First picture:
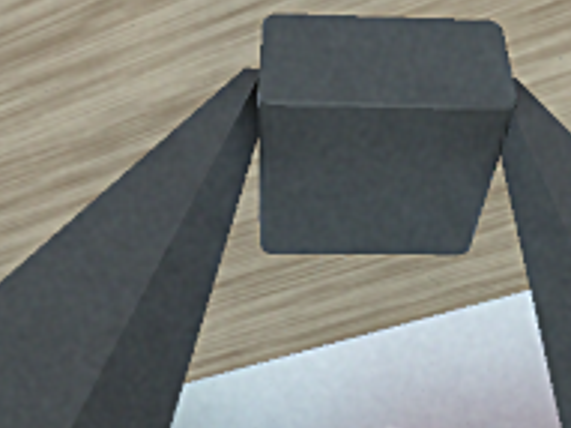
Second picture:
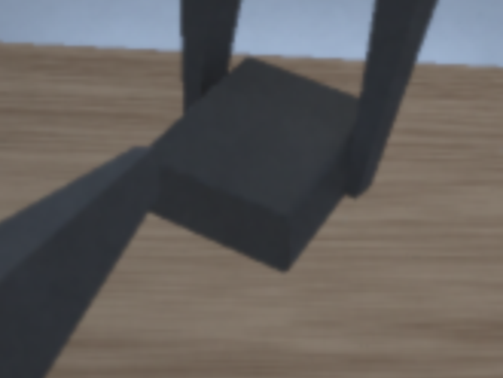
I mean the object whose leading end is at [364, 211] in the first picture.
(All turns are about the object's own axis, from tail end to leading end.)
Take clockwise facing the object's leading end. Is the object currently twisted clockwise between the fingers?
Yes

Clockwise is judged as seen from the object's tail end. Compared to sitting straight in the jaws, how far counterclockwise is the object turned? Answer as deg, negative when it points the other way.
5

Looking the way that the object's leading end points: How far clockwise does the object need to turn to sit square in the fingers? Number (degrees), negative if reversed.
5

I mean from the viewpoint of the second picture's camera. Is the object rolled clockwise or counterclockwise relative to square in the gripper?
Clockwise
